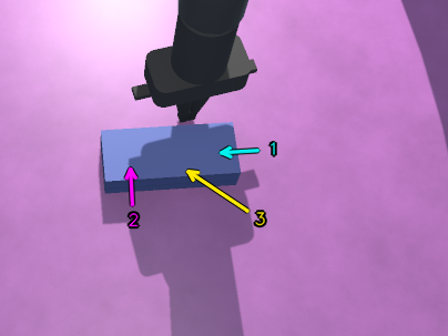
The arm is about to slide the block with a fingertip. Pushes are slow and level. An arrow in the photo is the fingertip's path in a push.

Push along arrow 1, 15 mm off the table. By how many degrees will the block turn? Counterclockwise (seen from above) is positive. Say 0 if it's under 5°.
0
